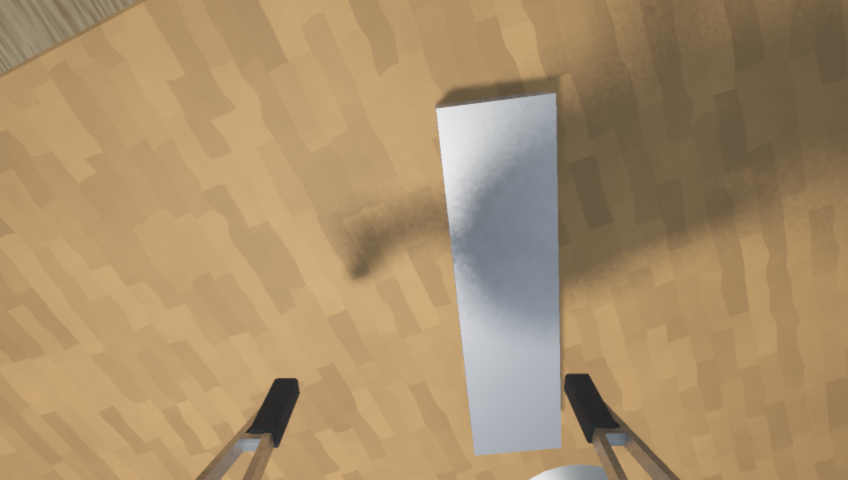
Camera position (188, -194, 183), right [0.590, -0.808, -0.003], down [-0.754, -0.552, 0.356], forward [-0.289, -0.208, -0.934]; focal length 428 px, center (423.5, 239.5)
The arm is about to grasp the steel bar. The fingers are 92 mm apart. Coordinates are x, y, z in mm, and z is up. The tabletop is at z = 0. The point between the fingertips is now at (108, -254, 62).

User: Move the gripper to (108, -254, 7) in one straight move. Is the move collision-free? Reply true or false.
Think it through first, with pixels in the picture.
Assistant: Path of the gripper's tip: (431, 383) to (429, 305)
Height above the table: 62 mm to 7 mm
After 41 mm, a finger hits the steel bar at (552, 325).
Answer: false
